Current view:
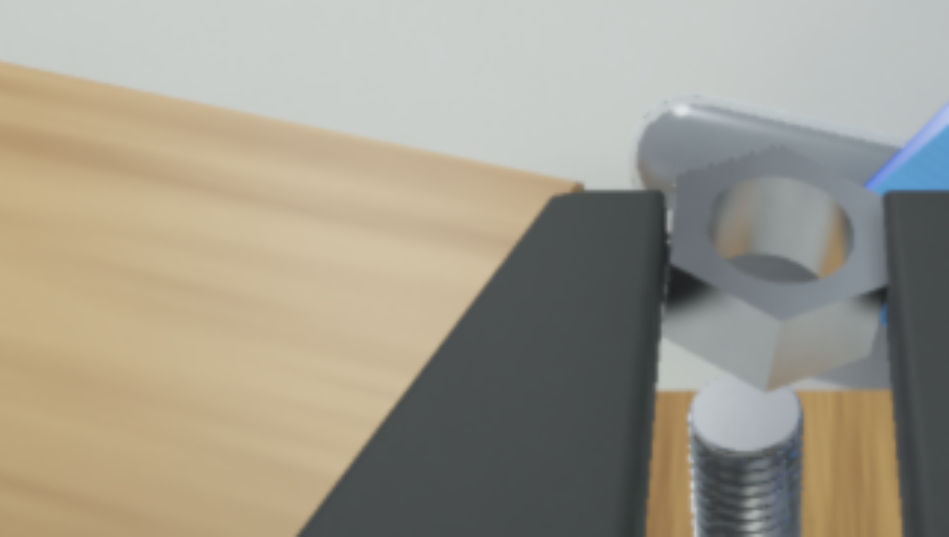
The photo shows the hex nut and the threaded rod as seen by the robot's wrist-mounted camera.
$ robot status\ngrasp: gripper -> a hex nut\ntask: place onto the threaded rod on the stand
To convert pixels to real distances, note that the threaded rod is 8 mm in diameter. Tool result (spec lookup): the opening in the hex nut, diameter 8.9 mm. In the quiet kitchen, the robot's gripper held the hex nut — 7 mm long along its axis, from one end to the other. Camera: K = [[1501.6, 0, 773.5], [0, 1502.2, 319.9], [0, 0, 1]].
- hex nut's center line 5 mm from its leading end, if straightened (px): (765, 243)
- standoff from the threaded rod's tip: 9.7 mm

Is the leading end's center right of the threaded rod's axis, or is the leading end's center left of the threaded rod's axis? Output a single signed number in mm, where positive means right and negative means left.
1.4

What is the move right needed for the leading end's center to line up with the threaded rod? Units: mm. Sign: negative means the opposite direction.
-1.4
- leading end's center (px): (765, 304)

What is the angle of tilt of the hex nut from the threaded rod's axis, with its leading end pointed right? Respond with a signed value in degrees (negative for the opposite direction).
-7.8

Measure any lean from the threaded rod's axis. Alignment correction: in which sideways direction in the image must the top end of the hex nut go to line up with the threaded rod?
Left
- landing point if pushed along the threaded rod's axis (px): (766, 410)
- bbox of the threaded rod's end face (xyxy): [689, 370, 802, 452]

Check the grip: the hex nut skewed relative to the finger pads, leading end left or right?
left
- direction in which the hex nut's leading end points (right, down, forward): [-0.14, 0.66, 0.74]
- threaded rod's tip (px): (745, 410)

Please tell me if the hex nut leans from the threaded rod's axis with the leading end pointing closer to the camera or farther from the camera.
farther

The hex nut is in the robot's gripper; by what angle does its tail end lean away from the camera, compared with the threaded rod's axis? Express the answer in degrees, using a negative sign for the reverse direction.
-5.4
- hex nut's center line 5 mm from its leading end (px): (776, 249)
